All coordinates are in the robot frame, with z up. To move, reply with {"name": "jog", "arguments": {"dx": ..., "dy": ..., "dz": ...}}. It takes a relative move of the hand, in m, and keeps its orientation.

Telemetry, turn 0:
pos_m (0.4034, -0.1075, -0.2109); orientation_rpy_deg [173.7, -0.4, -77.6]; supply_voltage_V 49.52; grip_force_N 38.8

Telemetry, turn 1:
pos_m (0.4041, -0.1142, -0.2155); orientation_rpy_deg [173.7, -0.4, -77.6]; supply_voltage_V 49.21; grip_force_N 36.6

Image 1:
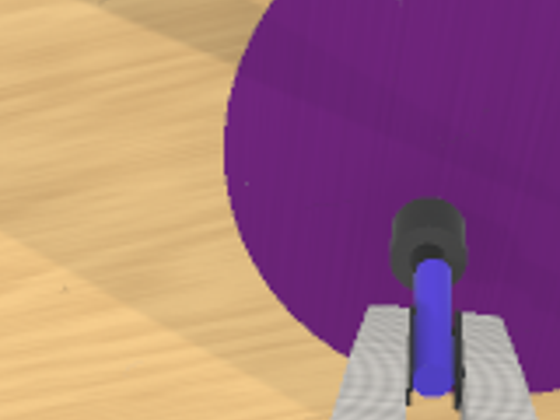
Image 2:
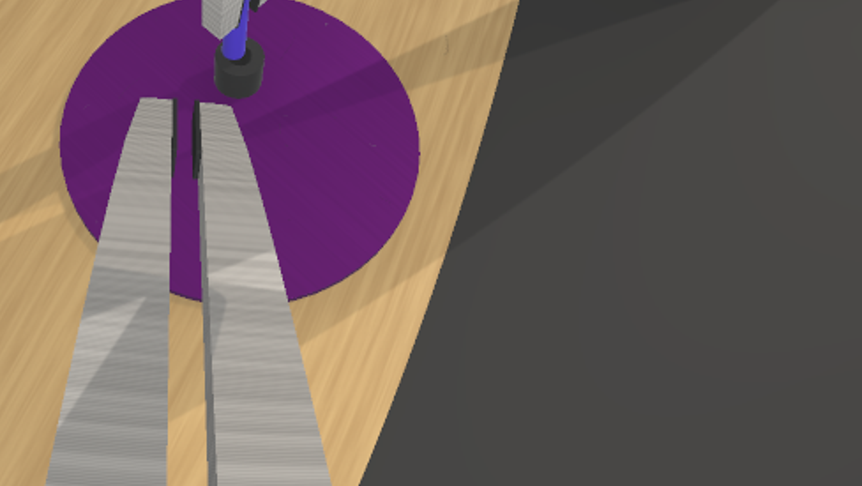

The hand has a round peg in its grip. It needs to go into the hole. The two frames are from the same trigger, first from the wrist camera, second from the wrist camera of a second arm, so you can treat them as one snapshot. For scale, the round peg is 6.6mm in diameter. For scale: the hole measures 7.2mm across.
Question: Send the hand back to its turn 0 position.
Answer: {"name": "jog", "arguments": {"dx": -0.0007, "dy": 0.0067, "dz": 0.0046}}
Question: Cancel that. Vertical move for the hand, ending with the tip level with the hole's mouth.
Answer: {"name": "jog", "arguments": {"dx": 0.0000, "dy": 0.0000, "dz": -0.0021}}
